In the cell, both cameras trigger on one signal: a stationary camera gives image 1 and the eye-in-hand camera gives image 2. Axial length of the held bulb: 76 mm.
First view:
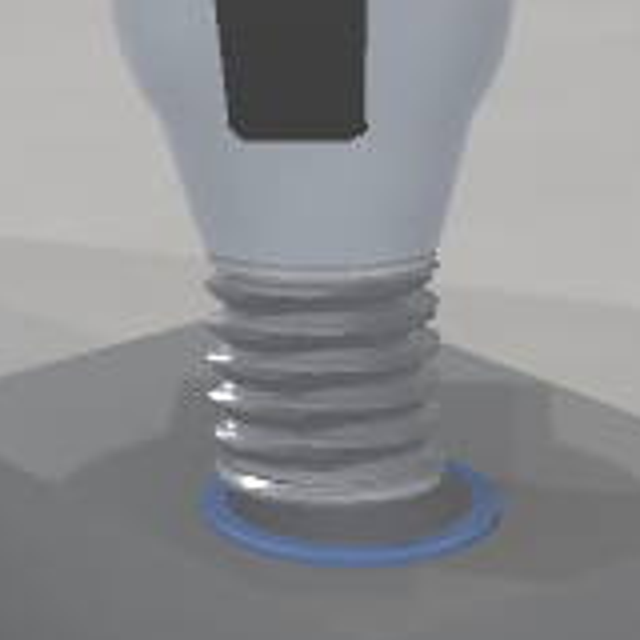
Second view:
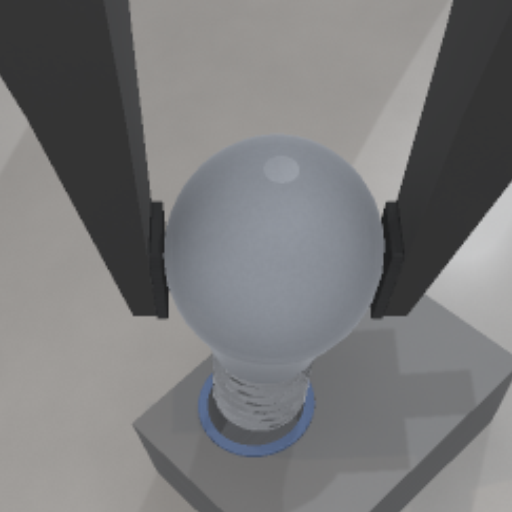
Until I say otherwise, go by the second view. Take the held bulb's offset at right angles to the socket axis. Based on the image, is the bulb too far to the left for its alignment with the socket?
No

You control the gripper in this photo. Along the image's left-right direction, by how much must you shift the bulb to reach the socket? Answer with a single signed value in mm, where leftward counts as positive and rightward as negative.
+1.4 mm

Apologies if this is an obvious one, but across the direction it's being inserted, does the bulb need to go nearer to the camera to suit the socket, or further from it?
nearer

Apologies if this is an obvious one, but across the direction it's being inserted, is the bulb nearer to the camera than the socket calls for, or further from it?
further

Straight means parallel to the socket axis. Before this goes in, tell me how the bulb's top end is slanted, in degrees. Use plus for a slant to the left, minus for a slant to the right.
-7°

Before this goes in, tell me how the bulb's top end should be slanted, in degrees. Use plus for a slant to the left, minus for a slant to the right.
+7°
